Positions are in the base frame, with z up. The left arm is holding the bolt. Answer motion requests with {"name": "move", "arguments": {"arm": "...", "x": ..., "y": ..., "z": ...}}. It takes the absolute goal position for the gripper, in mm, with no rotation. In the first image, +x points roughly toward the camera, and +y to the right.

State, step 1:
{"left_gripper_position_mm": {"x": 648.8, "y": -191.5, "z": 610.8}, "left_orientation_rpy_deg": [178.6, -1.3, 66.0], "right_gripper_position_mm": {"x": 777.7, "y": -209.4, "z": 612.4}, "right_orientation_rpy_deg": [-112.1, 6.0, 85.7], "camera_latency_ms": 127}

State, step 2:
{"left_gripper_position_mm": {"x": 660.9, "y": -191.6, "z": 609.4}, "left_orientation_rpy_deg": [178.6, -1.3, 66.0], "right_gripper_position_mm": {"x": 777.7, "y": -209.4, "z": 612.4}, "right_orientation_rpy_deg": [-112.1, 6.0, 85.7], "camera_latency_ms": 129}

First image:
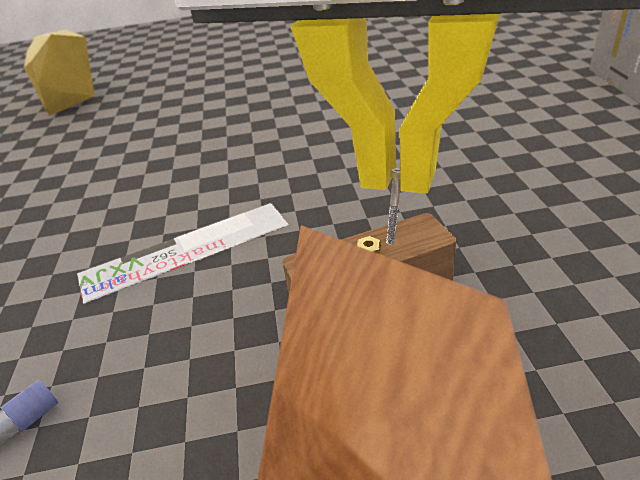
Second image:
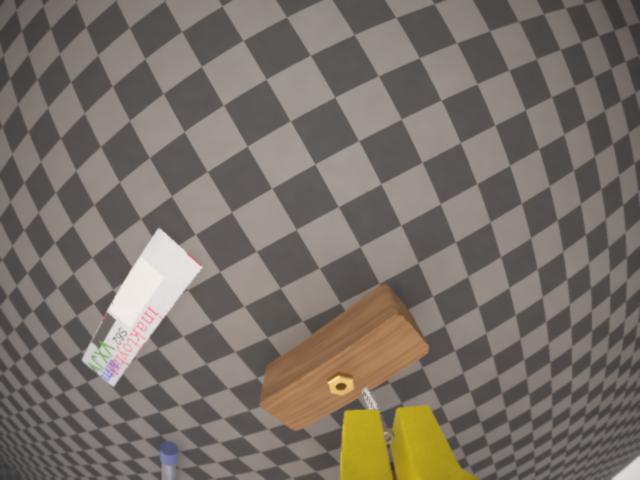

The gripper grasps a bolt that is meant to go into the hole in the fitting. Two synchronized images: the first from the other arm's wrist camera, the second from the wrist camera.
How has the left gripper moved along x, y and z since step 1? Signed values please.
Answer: {"x": 12.1, "y": -0.1, "z": -1.4}
